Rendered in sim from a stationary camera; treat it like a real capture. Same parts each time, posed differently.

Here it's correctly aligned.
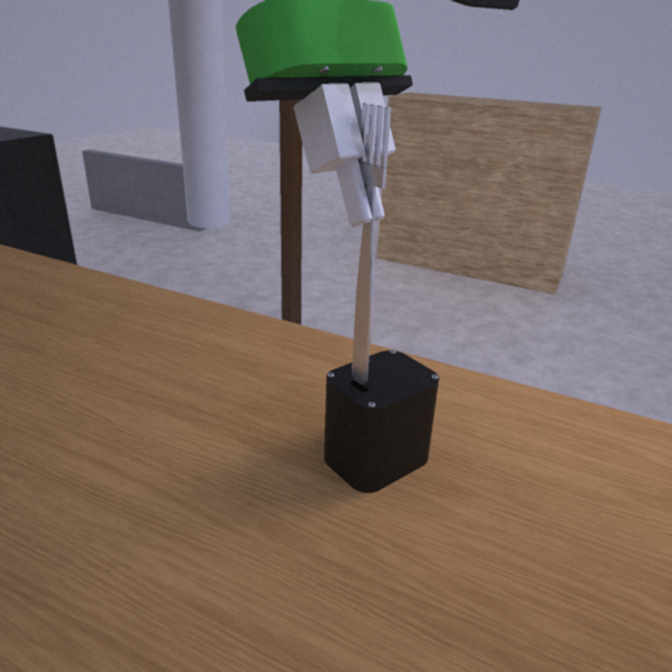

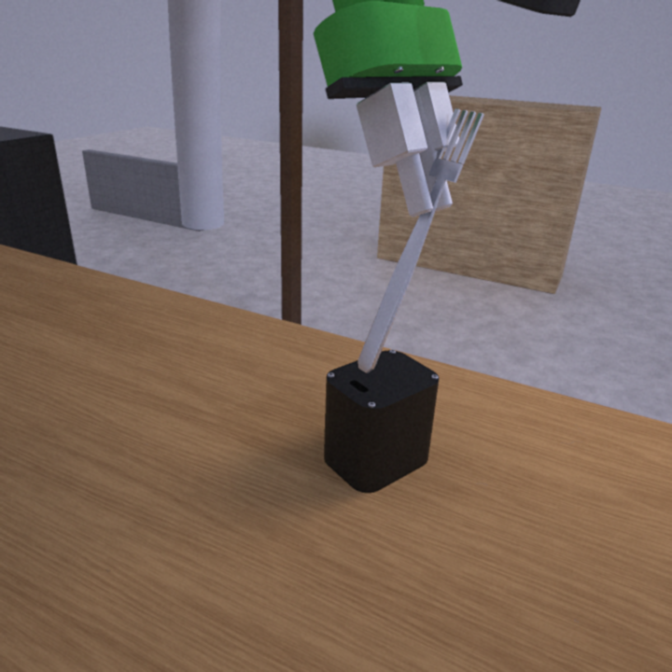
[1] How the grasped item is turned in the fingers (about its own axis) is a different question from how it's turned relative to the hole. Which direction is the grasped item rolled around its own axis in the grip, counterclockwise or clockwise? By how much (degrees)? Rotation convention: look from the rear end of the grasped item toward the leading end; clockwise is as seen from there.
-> Clockwise, 3 deg
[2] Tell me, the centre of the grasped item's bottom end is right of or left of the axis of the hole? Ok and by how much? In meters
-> Right, 0.0020 m
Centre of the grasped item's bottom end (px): (363, 370)
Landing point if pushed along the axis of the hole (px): (362, 387)

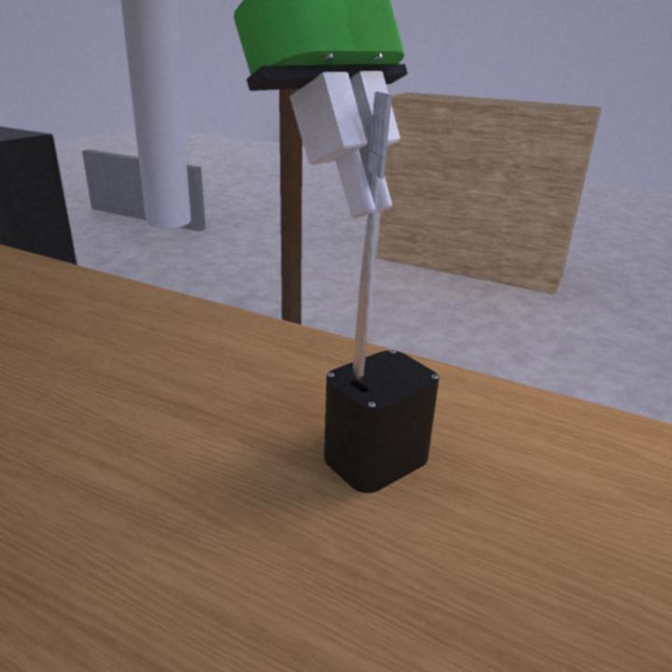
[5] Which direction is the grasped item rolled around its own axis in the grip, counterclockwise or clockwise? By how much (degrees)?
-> Clockwise, 28 deg
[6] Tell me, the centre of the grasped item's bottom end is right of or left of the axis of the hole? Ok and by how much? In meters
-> Left, 0.0011 m
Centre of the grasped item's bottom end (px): (357, 376)
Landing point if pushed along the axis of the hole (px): (356, 389)

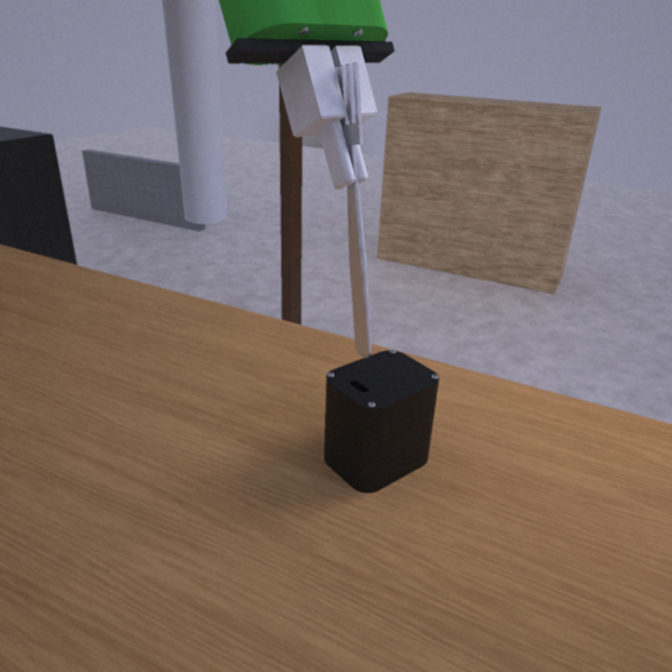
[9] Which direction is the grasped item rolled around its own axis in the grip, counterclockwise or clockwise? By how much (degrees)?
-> 0 deg
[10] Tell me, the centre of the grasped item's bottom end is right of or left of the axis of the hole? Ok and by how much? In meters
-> Right, 0.0018 m
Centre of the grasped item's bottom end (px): (363, 356)
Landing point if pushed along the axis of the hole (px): (361, 387)

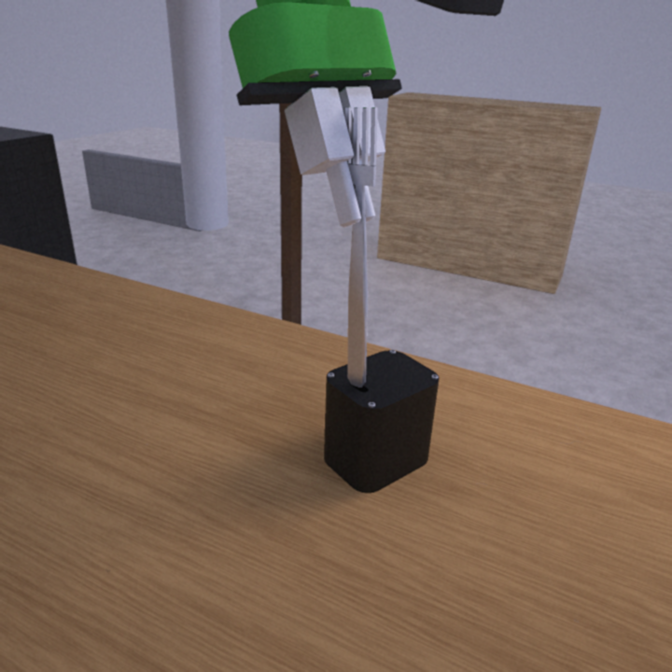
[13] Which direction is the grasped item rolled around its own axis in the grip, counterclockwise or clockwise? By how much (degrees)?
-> Counterclockwise, 14 deg
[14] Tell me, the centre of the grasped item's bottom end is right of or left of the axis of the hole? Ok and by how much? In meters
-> Left, 0.0015 m
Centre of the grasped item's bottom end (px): (356, 385)
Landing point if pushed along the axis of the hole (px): (356, 387)

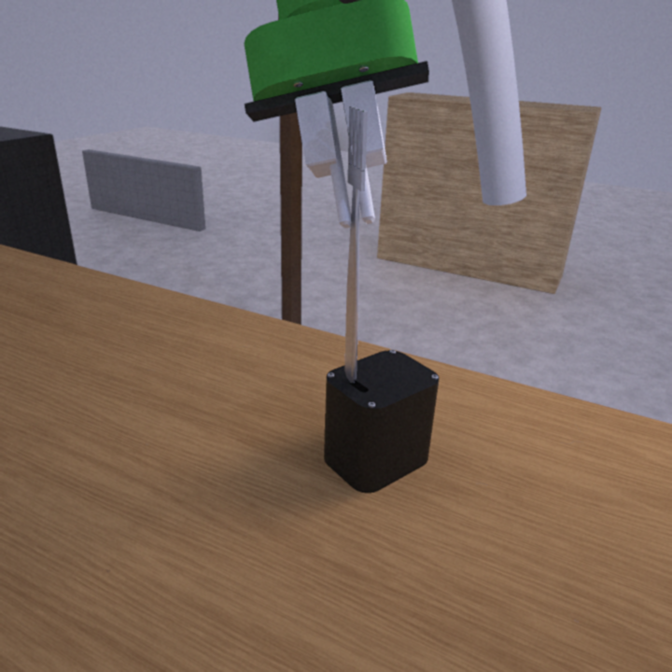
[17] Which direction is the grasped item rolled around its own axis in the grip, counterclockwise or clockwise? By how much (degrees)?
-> Counterclockwise, 24 deg
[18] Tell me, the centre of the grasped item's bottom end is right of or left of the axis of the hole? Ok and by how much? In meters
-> Left, 0.0054 m
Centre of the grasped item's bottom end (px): (350, 379)
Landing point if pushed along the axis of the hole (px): (350, 381)

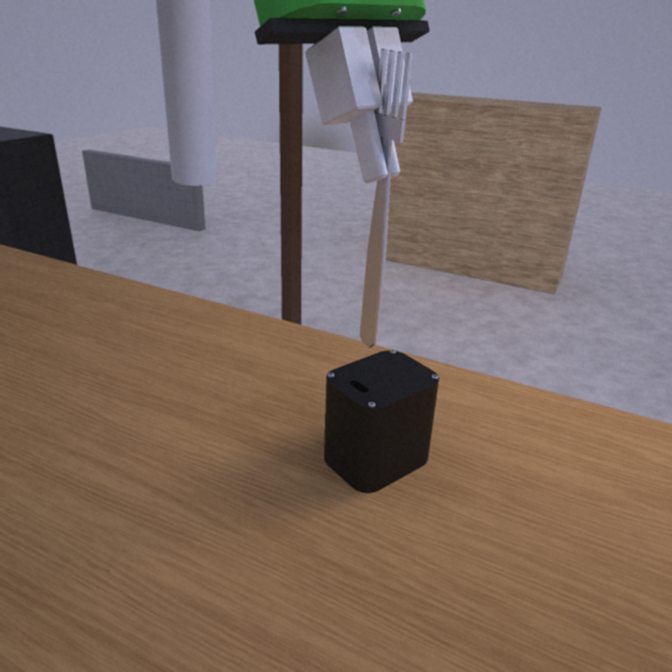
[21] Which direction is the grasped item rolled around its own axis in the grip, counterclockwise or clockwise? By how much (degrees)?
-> 0 deg
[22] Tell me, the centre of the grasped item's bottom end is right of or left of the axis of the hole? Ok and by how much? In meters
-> Right, 0.0034 m
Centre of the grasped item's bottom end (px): (367, 344)
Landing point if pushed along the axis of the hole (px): (364, 383)
